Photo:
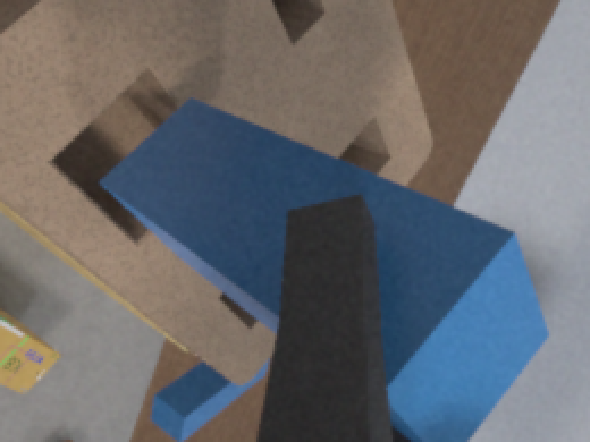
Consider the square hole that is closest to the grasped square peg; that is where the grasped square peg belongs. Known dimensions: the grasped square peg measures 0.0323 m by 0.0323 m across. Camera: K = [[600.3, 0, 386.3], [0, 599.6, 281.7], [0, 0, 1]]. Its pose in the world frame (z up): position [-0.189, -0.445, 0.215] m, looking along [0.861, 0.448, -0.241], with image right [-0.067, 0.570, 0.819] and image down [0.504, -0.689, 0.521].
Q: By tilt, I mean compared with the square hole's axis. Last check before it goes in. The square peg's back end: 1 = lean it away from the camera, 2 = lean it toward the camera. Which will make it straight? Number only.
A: 1

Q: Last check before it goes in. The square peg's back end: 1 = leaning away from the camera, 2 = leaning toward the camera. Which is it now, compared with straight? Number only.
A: 2

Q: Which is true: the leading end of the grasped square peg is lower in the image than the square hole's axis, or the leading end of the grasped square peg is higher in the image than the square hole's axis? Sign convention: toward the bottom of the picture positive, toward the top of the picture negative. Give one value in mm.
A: +0.2

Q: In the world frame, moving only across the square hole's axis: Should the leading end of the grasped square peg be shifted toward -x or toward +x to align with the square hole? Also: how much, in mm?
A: 0.9 mm -x

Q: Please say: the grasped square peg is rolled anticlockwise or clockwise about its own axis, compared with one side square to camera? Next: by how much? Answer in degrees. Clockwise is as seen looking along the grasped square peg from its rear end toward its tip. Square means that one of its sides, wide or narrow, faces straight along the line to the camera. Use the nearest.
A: 15° clockwise

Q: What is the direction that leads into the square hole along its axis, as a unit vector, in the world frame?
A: [0.30, 0.05, -0.95]

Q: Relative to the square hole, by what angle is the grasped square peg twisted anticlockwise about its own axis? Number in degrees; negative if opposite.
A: +1

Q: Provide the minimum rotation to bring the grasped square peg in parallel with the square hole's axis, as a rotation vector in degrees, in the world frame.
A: [-6, 6, -2]

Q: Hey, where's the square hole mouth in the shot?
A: (144,160)

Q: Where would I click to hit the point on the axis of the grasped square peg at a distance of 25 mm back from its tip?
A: (231,209)

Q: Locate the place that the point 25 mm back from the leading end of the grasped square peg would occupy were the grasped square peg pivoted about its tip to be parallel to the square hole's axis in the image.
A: (243,210)

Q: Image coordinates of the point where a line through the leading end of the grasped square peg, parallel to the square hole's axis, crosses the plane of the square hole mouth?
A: (146,162)

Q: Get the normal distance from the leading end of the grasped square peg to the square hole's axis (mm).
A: 1.0
